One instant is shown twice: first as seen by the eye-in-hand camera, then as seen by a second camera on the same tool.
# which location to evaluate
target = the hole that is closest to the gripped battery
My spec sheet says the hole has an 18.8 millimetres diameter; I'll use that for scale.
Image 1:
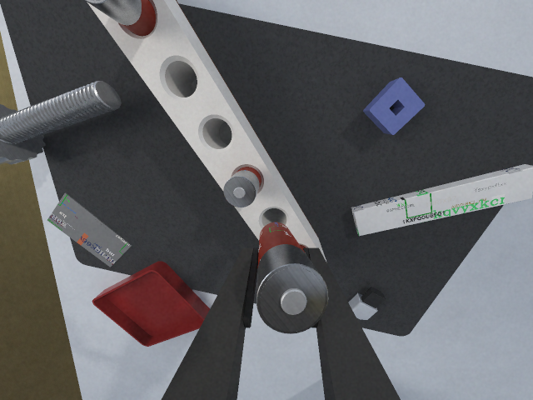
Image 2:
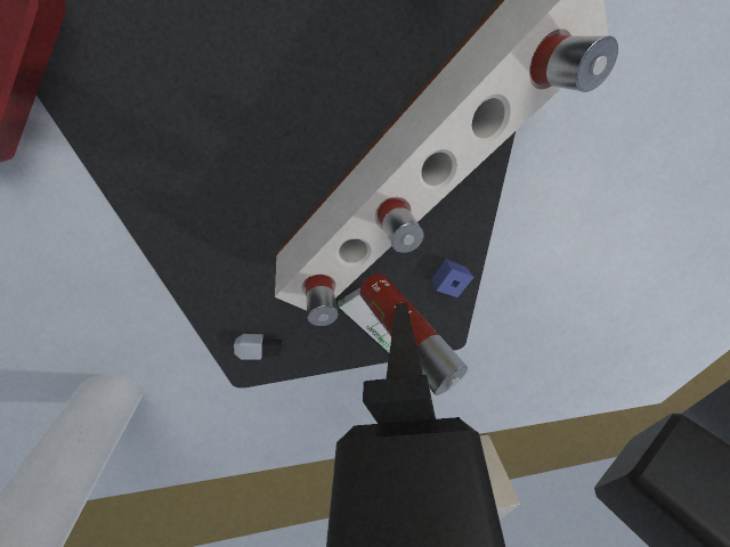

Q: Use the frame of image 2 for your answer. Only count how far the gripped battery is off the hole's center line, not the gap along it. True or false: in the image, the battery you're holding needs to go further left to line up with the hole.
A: True
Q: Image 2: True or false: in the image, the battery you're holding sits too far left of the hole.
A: False
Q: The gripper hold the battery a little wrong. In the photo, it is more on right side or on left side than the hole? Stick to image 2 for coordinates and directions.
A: Right side
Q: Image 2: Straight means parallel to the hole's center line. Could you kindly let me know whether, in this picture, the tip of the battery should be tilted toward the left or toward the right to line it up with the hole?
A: The tip should be tilted toward the right.
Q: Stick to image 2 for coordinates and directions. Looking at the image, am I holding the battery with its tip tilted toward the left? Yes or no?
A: Yes
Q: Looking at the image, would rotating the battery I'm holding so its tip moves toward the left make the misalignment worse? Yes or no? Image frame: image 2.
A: Yes
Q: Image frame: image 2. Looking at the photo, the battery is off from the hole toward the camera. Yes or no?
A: No
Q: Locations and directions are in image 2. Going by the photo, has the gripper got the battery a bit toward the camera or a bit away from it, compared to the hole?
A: A bit away from the camera, 1.7 mm.
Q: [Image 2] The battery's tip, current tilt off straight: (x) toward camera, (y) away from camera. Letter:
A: x
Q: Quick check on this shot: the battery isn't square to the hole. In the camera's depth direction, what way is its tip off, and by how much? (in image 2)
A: Toward the camera, 5°
